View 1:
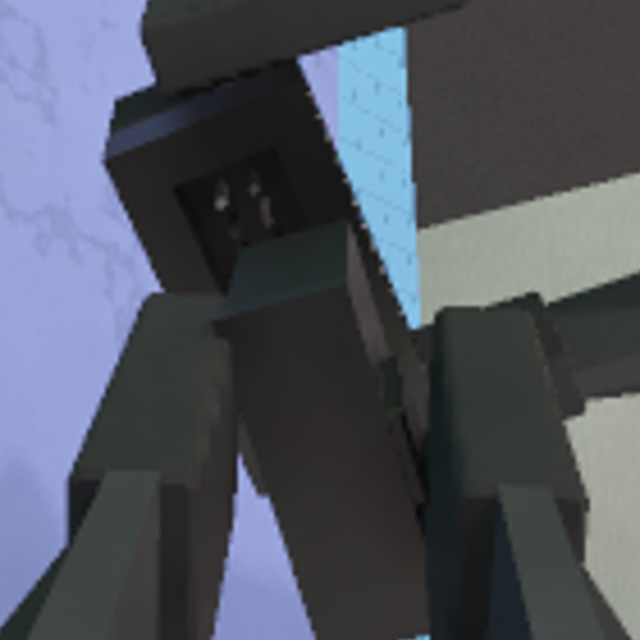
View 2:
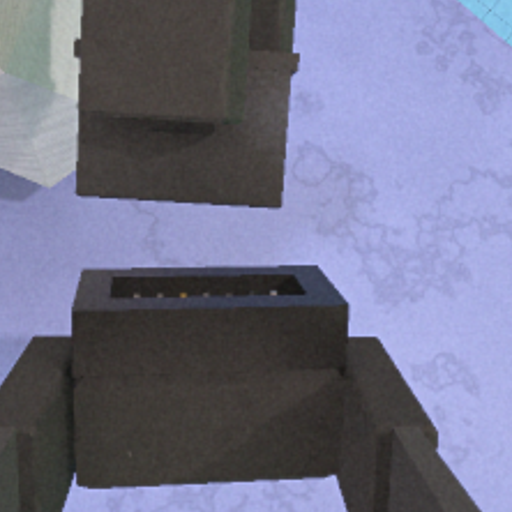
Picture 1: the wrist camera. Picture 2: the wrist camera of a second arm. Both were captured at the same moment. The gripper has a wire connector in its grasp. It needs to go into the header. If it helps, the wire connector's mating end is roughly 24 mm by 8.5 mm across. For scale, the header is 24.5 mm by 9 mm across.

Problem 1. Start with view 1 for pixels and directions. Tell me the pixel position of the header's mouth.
(280,295)
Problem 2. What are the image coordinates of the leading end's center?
(338,375)
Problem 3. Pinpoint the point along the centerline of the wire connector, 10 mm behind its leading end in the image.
(336,429)
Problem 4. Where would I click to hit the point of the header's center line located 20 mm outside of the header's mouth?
(295,393)
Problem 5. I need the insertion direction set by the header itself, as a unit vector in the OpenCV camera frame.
[-0.14, -0.25, 0.96]
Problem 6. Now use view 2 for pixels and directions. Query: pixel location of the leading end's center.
(180,199)
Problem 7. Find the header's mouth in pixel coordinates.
(207,285)
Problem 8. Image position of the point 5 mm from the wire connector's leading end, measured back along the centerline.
(182,158)
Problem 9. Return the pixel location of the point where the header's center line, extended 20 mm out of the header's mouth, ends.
(208,130)
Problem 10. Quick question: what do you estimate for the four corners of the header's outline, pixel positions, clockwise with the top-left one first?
(112,277), (293,274), (307,294), (109,298)
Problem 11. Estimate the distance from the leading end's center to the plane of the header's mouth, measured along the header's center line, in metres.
0.012
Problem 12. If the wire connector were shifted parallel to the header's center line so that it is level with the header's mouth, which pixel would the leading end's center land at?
(180,292)
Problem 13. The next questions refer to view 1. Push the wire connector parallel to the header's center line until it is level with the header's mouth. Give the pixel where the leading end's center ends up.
(325,319)
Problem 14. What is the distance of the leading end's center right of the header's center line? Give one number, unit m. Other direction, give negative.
+0.003
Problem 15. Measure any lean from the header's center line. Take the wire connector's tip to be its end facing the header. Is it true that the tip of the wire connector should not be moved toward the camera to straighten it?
No
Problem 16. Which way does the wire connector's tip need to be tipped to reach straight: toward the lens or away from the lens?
Toward the lens, by 2°.
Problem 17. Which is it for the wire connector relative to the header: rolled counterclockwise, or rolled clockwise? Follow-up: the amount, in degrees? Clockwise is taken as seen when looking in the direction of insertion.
6° clockwise
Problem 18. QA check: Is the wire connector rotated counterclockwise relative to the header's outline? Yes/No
No
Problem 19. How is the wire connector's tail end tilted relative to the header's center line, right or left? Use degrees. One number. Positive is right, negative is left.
-6
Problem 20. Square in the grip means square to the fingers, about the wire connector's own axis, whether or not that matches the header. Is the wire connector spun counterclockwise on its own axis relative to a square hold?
yes
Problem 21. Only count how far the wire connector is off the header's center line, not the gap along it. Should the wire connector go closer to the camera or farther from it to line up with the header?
Closer
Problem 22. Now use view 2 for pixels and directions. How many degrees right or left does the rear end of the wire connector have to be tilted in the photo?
3° left.
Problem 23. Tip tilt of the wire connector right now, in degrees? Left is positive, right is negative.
+3°
